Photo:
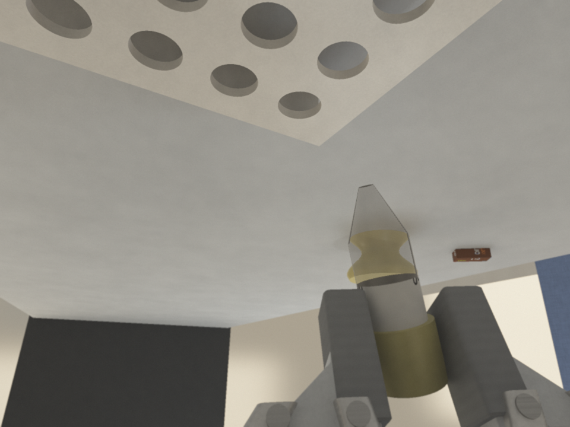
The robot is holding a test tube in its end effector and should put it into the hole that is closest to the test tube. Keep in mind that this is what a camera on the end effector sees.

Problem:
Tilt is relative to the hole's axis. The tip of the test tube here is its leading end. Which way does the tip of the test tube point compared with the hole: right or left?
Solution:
Left
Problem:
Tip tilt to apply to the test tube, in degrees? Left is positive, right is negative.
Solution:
-9°
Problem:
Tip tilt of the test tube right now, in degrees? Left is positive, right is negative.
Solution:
+9°
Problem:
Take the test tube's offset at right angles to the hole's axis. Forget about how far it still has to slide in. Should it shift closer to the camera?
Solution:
No
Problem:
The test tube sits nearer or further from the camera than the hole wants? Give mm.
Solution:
Nearer, 3 mm.
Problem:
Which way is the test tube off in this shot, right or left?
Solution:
It's off to the right.
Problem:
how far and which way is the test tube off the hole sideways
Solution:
5 mm right
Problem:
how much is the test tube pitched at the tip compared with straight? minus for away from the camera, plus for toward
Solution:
+19°
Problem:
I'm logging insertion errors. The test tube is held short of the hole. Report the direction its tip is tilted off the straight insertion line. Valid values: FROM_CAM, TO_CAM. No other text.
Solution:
TO_CAM
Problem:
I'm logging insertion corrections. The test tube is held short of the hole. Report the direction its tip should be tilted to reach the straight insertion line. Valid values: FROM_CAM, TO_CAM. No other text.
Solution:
FROM_CAM
